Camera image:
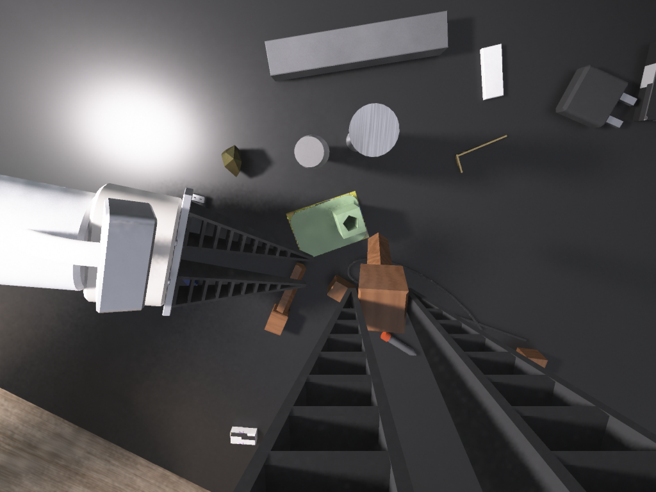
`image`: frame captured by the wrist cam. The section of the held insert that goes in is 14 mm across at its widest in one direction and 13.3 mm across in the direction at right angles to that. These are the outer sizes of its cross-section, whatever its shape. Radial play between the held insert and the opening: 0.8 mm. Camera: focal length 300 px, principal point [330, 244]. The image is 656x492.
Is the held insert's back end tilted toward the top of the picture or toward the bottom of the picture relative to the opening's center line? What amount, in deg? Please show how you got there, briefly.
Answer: Tip at [377, 241]
50 mm back along its center line: [379, 271]
If it were straight, that would be at [401, 263]
The difference has a component of 7.7 px toward the bottom of the picture
At about 1.73 px/mm, that's 7.7 / 1.73 = 4.5 mm
Its back end leans asin(4.5 / 50) = 5° that way, so its tip points toward the top of the picture
So: 5 degrees down
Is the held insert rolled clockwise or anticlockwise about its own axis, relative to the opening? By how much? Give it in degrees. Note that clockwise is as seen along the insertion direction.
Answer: 18 degrees clockwise
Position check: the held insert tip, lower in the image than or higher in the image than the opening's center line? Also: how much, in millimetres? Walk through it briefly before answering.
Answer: Tip at [377, 241], opening at [351, 223]
Gap along the axis ≈ 88.7 mm
Pushed straight in, it lands at [354, 220]
Its miss has a component of 3.0 px toward the top of the picture
Scale that way ≈ 0.99 px/mm
Offset = 3.0 / 0.99 = 3.0 mm
So: 3.0 mm higher
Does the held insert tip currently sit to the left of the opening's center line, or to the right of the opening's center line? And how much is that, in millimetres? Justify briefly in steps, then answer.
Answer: Tip at [377, 241], opening at [351, 223]
Gap along the axis ≈ 88.7 mm
Pushed straight in, it lands at [354, 220]
Its miss has a component of 2.7 px to the right
Scale that way ≈ 0.99 px/mm
Offset = 2.7 / 0.99 = 2.7 mm
So: 2.7 mm right
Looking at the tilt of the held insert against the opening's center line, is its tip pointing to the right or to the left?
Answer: right
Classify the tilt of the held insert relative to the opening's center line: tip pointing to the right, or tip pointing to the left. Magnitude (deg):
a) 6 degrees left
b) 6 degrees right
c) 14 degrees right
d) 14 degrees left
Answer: c
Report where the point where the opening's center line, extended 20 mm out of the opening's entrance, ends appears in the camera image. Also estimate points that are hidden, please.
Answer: [355, 227]
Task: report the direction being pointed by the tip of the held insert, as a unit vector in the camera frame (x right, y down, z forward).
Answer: [0.13, -0.33, 0.93]
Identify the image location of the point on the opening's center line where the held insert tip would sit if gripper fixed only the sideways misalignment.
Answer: [373, 246]
